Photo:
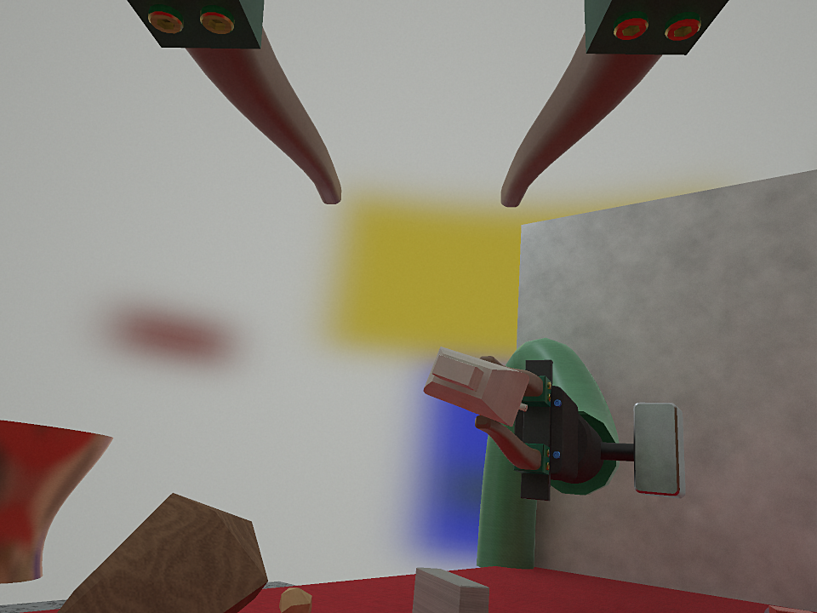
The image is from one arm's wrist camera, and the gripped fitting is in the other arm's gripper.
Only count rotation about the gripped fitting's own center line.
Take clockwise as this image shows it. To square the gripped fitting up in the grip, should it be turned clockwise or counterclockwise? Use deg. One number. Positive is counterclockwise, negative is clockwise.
17.9

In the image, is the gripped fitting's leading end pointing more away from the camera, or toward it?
toward

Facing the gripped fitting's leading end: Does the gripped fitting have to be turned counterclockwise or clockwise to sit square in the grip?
counterclockwise
